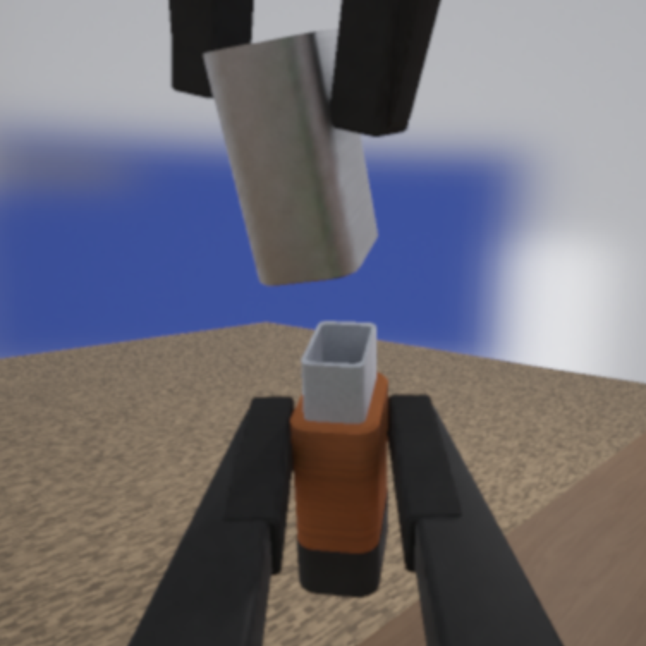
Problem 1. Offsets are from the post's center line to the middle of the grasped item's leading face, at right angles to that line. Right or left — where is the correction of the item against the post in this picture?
Right
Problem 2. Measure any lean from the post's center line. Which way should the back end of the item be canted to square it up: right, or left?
It should be canted right.
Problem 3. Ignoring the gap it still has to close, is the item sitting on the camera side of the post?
Yes
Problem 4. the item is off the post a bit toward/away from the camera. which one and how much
toward, 4 mm
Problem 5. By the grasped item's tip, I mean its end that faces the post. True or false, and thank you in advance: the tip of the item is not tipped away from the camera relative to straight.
True
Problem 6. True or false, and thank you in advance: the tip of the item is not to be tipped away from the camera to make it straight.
False
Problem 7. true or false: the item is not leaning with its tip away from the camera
true
